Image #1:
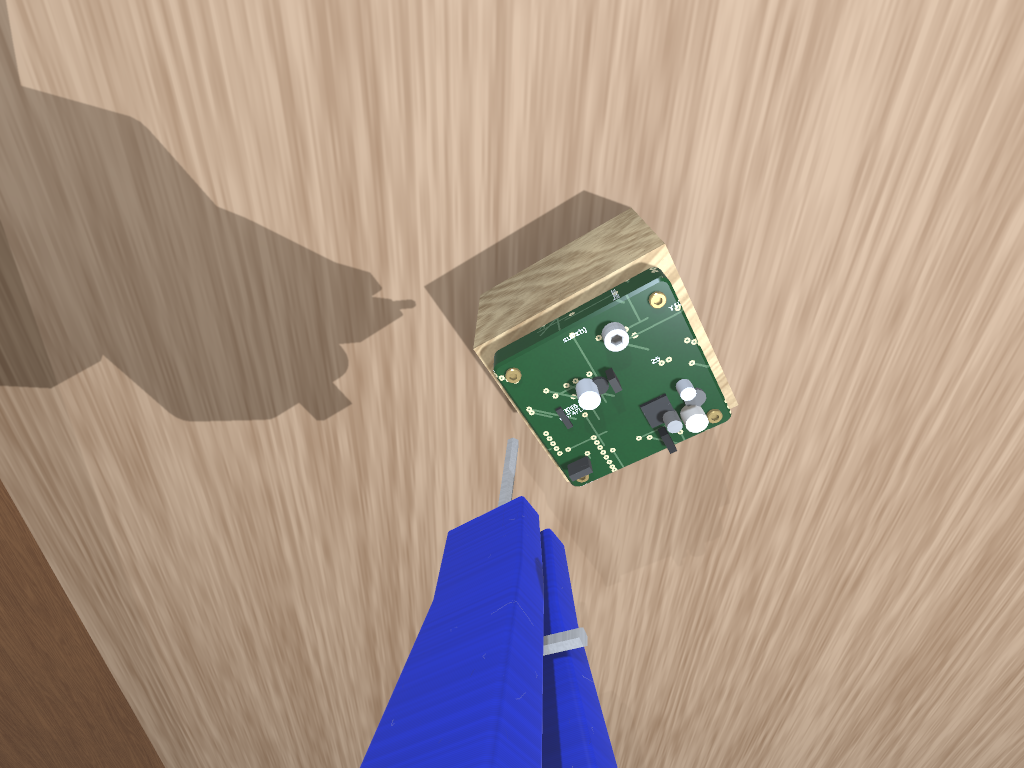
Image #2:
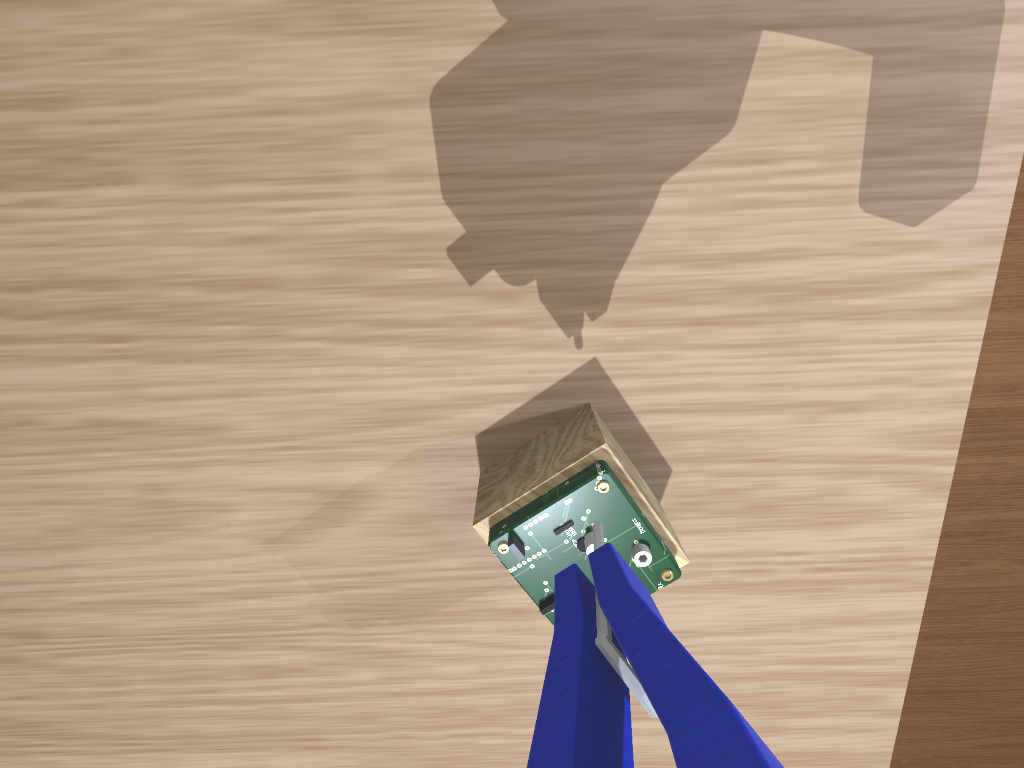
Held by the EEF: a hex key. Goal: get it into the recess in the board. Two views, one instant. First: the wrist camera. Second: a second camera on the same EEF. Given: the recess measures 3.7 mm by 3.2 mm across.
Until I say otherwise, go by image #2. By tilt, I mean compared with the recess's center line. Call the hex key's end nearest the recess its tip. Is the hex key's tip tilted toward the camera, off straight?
No.
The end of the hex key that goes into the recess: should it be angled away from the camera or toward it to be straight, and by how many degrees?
Toward the camera, 7°
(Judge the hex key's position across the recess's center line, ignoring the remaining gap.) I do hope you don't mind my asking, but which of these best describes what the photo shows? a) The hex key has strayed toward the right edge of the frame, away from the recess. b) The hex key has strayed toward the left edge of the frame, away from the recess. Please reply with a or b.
b
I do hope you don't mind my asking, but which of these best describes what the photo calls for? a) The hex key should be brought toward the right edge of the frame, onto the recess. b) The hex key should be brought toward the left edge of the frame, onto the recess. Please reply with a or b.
a
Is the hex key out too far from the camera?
No
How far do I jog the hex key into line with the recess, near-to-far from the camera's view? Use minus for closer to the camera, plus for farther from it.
+35 mm
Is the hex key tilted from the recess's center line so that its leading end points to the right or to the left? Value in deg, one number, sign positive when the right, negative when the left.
5
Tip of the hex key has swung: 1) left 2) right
2
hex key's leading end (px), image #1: (513, 441)
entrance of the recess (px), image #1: (616, 340)
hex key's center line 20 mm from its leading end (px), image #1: (505, 496)
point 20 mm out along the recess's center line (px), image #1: (630, 373)
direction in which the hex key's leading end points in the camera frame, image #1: [0.09, -0.59, 0.80]
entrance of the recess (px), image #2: (642, 559)
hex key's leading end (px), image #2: (597, 525)
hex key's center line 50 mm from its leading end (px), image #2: (603, 616)
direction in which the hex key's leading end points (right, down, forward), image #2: [0.13, -0.20, 0.97]
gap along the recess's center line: 22 mm
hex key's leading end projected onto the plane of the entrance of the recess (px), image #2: (589, 493)
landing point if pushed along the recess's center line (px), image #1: (512, 399)
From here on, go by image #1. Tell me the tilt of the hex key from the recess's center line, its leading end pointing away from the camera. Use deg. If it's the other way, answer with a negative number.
-5
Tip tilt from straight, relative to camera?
5° toward the camera.
